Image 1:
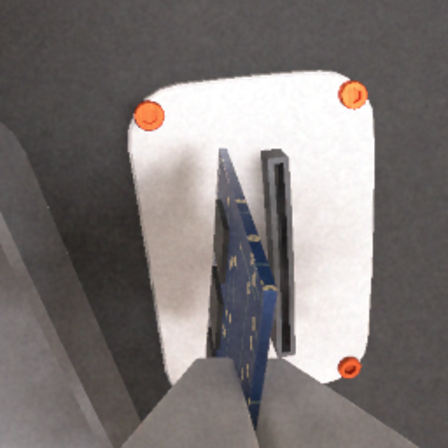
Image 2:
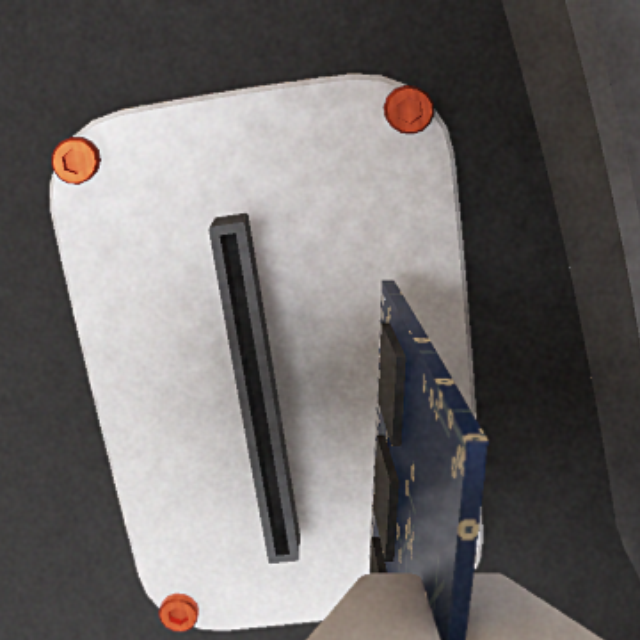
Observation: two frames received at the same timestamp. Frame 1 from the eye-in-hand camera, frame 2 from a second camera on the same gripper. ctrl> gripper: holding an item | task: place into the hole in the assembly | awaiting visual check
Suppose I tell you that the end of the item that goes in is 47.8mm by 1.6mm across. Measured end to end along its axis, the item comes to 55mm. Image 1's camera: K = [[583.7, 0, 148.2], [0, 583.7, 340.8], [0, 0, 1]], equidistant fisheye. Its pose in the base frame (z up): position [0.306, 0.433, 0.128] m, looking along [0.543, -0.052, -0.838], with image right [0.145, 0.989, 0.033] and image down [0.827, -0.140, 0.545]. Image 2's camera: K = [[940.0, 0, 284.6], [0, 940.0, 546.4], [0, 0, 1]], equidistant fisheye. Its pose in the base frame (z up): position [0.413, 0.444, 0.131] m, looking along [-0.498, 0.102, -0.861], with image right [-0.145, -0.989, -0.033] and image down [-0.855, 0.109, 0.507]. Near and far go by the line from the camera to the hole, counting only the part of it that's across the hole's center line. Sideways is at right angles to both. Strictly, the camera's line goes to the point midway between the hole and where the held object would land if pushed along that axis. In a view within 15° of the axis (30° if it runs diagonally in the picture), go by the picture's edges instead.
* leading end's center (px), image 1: (215, 256)
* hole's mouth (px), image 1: (283, 265)
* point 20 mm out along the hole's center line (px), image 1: (307, 309)
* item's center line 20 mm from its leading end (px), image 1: (224, 307)
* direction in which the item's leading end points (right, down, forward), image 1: [0.01, -0.58, 0.81]
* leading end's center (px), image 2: (380, 455)
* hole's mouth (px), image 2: (257, 405)
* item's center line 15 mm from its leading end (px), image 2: (393, 503)
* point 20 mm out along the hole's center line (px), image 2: (246, 468)
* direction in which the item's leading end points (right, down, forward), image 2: [-0.01, -0.47, 0.88]
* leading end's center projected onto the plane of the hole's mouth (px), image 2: (377, 438)
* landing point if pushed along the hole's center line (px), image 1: (212, 246)
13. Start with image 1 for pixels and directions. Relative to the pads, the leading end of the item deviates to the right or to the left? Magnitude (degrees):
1° right
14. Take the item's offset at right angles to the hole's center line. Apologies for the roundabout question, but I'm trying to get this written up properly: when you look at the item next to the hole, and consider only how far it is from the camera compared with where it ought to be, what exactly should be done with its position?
Move it farther from the camera
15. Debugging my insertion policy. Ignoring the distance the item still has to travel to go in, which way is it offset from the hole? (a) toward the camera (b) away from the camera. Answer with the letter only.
a
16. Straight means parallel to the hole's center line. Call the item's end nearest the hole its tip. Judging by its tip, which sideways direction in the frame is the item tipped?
Right
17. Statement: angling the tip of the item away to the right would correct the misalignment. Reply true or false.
false
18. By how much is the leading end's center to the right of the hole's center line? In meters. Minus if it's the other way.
-0.0130
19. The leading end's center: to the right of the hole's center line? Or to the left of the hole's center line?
left
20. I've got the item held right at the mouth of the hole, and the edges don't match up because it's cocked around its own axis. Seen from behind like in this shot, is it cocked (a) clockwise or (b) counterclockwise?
a
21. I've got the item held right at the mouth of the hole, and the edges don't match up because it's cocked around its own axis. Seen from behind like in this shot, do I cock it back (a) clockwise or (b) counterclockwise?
b
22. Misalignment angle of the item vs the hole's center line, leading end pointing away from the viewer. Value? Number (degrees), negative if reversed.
-1
